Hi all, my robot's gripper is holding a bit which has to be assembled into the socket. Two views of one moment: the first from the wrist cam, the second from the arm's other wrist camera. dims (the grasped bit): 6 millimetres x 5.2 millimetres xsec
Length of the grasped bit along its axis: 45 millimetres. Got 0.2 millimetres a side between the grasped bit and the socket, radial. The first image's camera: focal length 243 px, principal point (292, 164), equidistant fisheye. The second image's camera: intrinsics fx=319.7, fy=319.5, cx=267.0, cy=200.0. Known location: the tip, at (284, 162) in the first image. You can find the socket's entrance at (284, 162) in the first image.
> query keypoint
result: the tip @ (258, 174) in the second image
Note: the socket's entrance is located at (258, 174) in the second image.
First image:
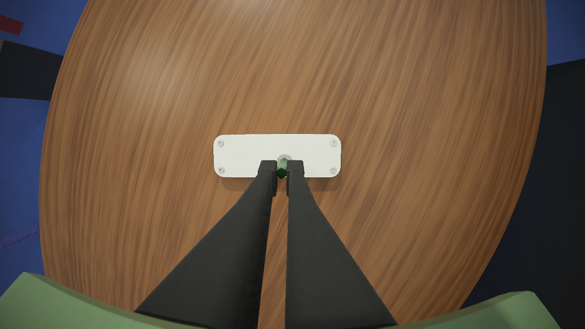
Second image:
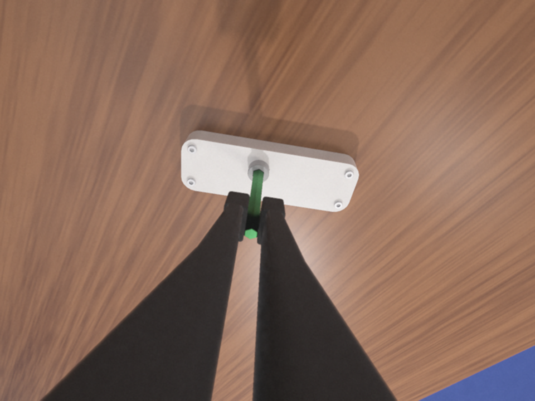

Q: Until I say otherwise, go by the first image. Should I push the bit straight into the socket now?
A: Yes. It's lined up and straight, so guide it straight in.
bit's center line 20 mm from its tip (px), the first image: (283, 166)
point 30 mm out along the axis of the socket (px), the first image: (282, 168)
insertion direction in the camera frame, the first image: [0.00, -0.12, 0.99]
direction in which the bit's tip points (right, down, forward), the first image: [0.00, -0.12, 0.99]
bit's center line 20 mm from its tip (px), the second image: (255, 197)
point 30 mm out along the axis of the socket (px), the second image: (253, 210)
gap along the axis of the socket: 0 mm
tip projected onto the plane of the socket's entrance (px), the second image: (258, 174)
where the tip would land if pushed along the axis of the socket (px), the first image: (284, 162)
